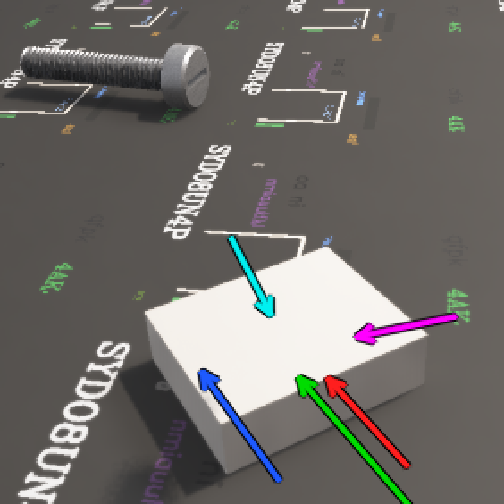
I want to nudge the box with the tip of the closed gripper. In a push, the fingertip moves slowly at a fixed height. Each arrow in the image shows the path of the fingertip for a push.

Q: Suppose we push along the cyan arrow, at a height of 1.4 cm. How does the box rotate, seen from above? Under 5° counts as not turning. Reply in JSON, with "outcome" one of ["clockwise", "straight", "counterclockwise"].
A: {"outcome": "straight"}
